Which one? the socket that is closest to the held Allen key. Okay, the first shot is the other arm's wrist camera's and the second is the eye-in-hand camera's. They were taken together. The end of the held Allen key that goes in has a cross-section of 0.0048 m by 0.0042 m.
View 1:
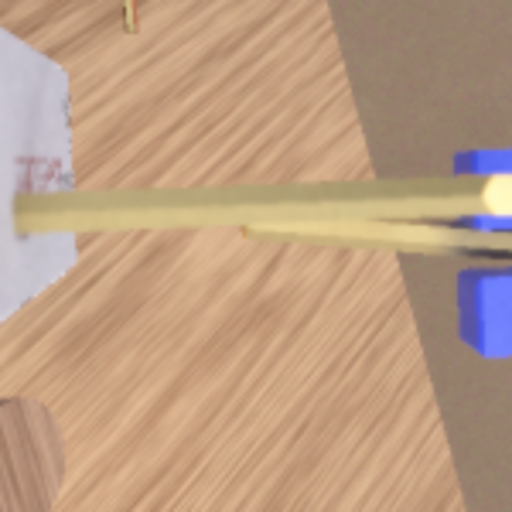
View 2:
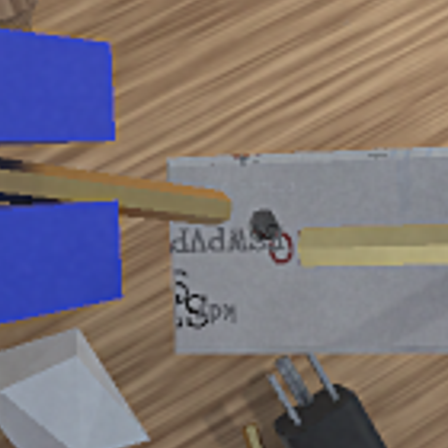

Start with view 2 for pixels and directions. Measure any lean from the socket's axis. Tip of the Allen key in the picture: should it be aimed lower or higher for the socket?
higher
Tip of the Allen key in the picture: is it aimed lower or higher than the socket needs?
lower
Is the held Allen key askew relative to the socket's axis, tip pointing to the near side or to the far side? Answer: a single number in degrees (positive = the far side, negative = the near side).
-8
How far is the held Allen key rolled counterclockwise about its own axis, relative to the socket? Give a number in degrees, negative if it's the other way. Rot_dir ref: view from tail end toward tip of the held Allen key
21
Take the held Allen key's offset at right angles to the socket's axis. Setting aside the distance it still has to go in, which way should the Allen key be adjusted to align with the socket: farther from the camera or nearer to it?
Farther
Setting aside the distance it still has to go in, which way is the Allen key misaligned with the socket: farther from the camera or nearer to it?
Nearer
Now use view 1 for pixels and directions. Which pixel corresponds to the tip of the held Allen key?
(243, 221)
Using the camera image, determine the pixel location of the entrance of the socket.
(63, 201)
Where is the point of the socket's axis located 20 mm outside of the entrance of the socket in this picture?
(209, 195)
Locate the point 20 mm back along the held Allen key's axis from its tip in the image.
(385, 233)
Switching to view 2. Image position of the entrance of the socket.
(263, 225)
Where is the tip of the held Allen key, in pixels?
(219, 208)
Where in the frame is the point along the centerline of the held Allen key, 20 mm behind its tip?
(121, 195)
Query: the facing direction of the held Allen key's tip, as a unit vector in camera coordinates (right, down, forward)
[0.39, 0.09, 0.92]
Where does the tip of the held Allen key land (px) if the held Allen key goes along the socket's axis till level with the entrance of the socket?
(293, 200)
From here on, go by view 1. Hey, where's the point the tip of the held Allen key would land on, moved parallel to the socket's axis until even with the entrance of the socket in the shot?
(60, 229)
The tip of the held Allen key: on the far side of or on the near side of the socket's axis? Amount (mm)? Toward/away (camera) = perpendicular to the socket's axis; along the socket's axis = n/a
5.1 mm to the near side
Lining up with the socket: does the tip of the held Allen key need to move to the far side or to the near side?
Far side
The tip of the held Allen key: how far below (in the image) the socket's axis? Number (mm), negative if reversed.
3.8
